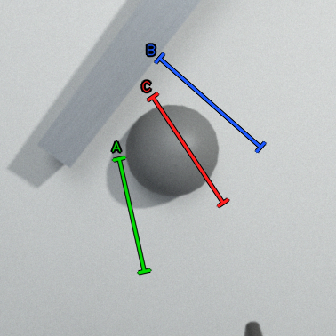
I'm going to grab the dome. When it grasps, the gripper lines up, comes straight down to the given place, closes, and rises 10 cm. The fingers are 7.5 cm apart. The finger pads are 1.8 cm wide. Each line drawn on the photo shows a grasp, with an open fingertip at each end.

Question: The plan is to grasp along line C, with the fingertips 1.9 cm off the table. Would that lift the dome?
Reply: No
